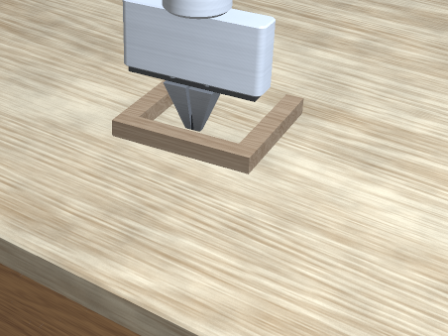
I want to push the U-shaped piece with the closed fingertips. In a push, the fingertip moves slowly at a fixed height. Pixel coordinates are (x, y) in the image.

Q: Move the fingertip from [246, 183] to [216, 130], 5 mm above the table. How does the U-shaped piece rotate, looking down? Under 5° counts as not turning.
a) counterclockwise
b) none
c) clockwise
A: a
